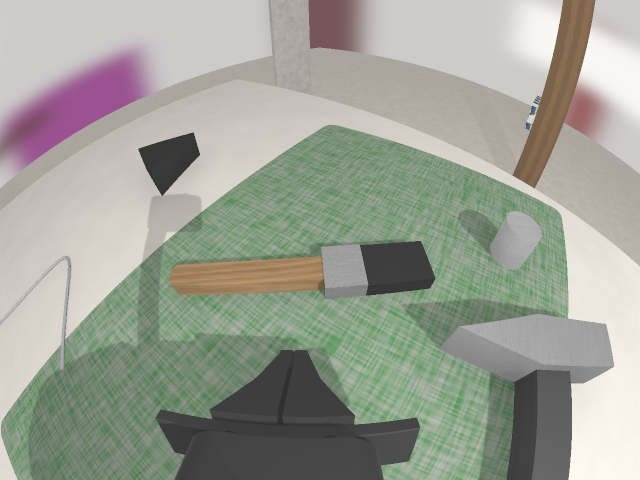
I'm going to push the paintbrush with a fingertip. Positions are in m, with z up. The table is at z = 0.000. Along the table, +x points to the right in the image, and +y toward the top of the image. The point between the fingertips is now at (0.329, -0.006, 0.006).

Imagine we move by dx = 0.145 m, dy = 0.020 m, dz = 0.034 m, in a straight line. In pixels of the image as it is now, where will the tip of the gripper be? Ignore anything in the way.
(541, 281)

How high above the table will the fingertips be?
0.040 m

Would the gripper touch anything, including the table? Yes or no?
Yes

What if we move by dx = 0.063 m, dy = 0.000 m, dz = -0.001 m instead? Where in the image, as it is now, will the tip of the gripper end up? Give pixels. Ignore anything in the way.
(409, 355)

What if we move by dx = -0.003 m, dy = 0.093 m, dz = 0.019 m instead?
(295, 215)
